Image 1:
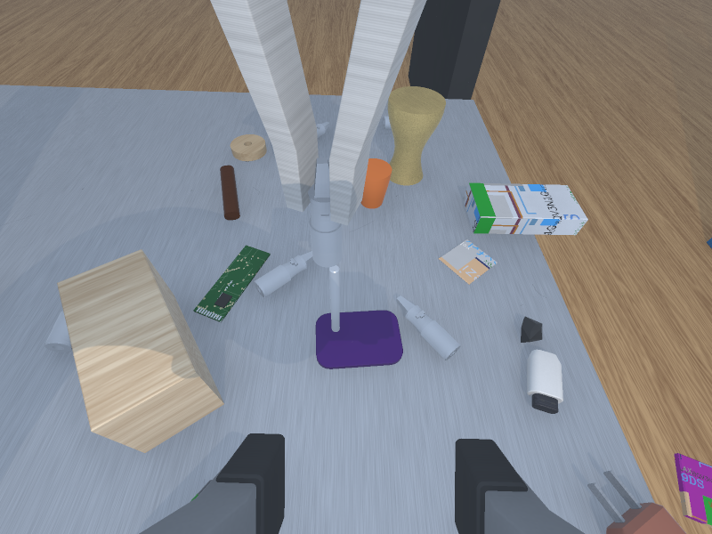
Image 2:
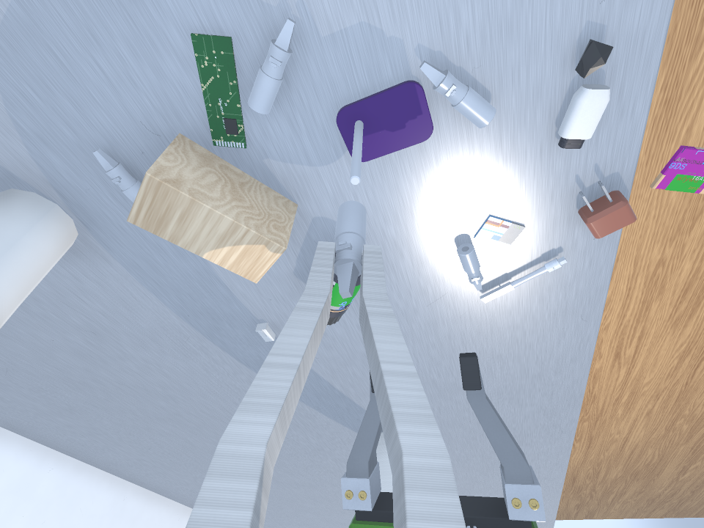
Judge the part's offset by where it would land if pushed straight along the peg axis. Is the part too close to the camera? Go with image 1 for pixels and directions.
Yes.
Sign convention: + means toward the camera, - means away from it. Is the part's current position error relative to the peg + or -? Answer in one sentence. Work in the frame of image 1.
The error is +.
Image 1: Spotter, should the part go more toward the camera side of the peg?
No
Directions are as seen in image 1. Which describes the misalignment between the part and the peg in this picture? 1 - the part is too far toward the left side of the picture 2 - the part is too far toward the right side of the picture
1
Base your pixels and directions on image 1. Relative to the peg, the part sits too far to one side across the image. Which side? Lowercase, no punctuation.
left
